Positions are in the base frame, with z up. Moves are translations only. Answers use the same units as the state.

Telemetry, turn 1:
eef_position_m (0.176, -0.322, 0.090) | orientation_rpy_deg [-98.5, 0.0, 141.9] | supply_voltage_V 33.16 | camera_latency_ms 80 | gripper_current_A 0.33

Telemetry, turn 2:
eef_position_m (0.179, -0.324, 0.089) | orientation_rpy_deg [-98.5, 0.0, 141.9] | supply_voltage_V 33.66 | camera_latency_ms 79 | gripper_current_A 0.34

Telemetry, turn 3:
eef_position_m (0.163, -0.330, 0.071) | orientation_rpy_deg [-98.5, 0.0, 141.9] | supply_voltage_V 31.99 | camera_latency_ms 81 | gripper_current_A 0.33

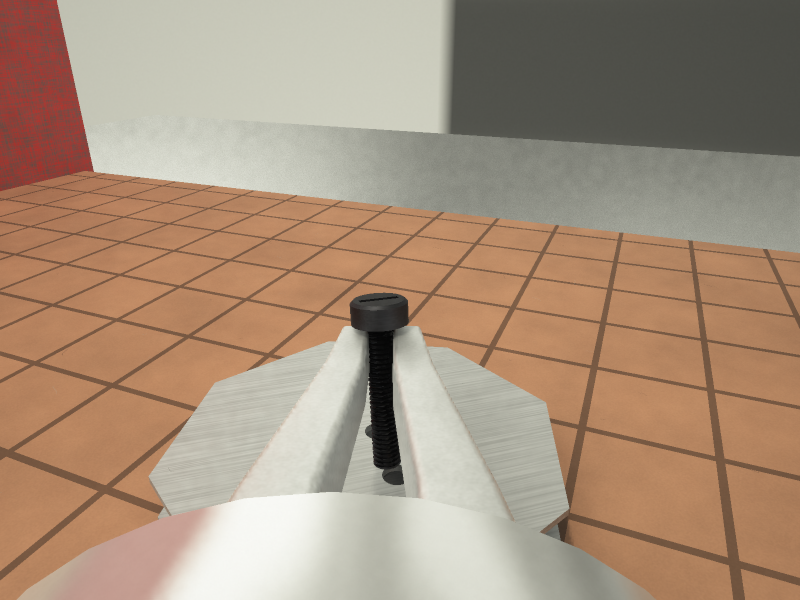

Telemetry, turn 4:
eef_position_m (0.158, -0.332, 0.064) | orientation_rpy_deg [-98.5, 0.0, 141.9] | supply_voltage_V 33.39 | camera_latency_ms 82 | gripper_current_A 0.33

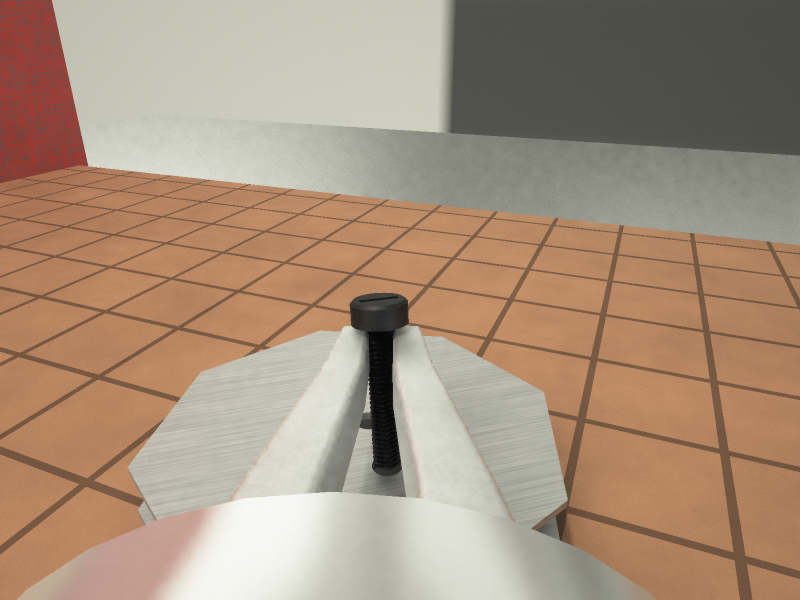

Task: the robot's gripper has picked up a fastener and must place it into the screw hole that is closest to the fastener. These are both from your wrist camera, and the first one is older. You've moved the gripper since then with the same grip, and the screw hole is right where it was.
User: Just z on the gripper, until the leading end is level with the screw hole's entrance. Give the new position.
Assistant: (0.158, -0.332, 0.063)

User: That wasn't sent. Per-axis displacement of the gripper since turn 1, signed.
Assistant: (-0.018, -0.010, -0.026)
